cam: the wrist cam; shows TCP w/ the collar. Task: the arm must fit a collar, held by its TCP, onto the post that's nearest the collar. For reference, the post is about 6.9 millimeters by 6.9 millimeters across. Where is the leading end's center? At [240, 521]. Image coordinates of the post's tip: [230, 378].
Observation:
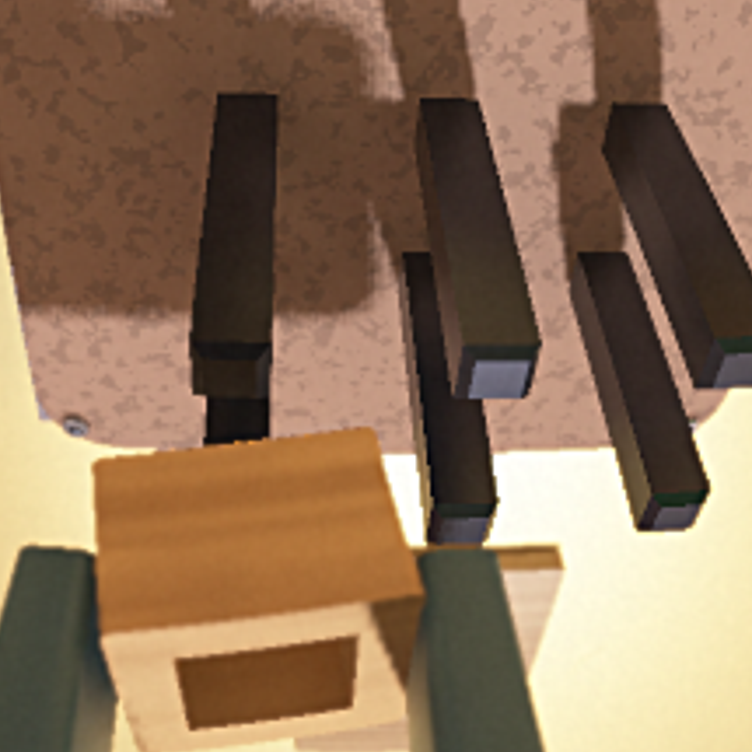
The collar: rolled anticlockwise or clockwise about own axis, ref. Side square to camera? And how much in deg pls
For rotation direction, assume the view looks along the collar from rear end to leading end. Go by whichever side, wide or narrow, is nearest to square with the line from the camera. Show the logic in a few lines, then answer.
Across its leading end, its midline runs from [108, 535] to [369, 503]
Square to the camera, that would run from [109, 539] to [369, 500]
So it's rolled about 3° clockwise
=> 3° clockwise
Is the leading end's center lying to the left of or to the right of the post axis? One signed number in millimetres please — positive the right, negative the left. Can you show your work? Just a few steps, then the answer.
Leading end at [240, 521], post at [230, 378]
Gap along the axis ≈ 12.5 mm
Pushed straight on, it lands at [245, 405]
Its miss has a component of 16.6 px to the right
Scale that way ≈ 11.67 px/mm
Offset = 16.6 / 11.67 = 1.4 mm
=> 1.4
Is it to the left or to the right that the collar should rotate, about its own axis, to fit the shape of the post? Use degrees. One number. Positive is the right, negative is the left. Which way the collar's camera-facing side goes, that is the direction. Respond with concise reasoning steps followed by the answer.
Across its leading end, its midline runs from [108, 535] to [369, 503]
Matched to the post, that would run from [107, 533] to [369, 506]
So it's rolled about 2° to the left
=> 2
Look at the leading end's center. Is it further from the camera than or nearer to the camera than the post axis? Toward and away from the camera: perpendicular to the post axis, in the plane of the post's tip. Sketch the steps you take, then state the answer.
Leading end at [240, 521], post at [230, 378]
Gap along the axis ≈ 12.5 mm
Pushed straight on, it lands at [245, 405]
Its miss has a component of 25.5 px further from the camera
Scale that way ≈ 7.68 px/mm
Offset = 25.5 / 7.68 = 3.3 mm
=> further
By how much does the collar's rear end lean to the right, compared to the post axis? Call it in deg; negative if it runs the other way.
10
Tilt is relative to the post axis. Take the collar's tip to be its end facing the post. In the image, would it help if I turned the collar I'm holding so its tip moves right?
Yes
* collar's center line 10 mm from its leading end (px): [258, 629]
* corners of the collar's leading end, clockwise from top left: [89, 455], [375, 422], [364, 571], [124, 601]
